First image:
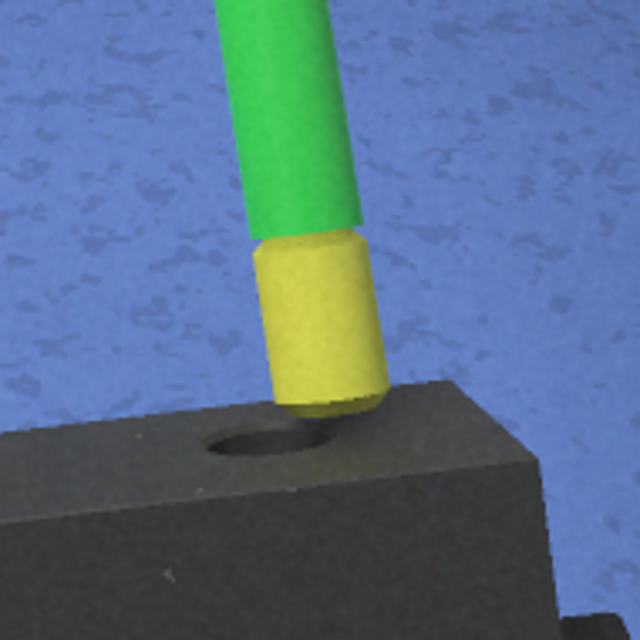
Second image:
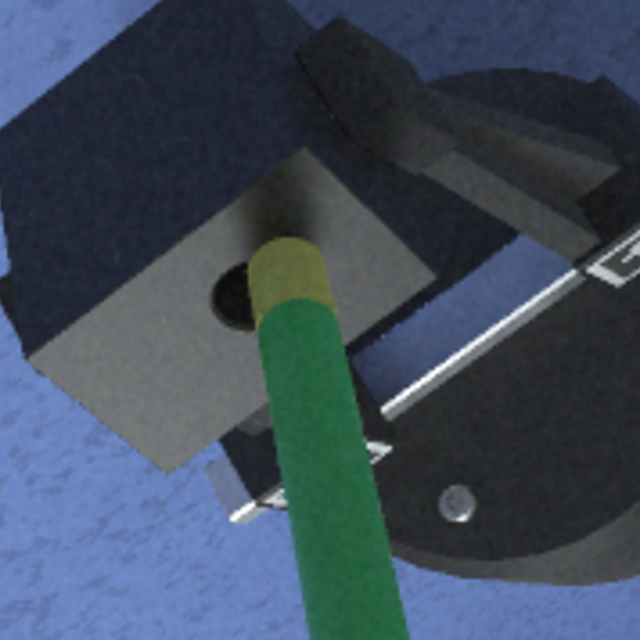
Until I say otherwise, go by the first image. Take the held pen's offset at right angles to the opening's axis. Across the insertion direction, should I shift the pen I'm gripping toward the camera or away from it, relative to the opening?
I should shift it toward the camera.
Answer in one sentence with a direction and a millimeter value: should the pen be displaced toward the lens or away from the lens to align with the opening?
It should be displaced 2.0 mm toward the lens.
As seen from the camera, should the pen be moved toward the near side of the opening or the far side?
near
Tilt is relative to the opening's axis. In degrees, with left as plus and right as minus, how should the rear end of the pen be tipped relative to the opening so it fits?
-2°
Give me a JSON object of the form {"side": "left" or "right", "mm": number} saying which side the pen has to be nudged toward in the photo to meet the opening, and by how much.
{"side": "left", "mm": 4.4}
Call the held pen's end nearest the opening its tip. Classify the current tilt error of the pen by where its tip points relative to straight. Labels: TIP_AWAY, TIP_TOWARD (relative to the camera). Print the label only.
TIP_TOWARD
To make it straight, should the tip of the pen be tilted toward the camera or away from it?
The tip should be tilted 6° away from the camera.
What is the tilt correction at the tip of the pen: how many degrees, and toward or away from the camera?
6° away from the camera
